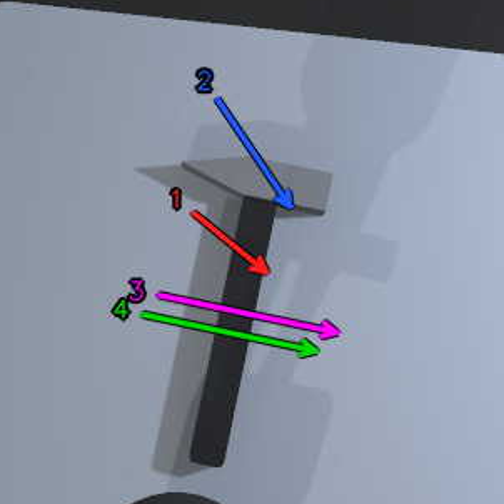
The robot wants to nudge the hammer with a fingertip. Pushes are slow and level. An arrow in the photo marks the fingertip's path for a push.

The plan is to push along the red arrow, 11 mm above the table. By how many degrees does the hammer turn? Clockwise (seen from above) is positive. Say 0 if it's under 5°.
-31
